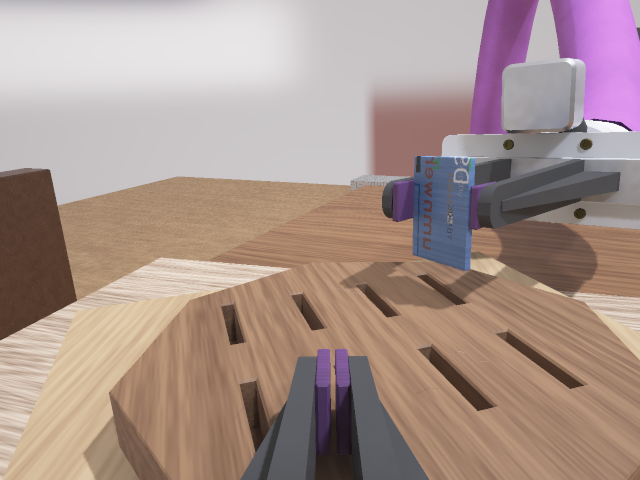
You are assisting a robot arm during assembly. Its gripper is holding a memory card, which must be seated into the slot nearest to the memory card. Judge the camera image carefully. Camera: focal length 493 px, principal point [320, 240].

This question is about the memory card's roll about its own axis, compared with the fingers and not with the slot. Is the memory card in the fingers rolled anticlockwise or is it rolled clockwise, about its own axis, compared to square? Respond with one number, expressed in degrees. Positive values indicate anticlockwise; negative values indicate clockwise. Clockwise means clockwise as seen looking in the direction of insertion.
-24

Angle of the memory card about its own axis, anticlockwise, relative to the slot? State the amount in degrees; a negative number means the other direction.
+11

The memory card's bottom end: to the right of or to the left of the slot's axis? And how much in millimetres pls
1 mm left

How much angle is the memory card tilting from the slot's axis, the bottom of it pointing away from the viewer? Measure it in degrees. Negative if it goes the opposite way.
-6

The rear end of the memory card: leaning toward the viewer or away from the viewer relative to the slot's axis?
away

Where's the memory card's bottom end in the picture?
[439, 262]

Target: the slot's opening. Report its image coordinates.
[440, 287]

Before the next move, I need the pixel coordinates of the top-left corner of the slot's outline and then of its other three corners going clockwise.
[416, 274], [426, 272], [468, 302], [457, 304]

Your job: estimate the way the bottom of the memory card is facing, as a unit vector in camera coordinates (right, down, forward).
[0.01, 0.98, 0.20]

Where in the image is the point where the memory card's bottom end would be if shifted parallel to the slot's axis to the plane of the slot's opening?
[438, 286]
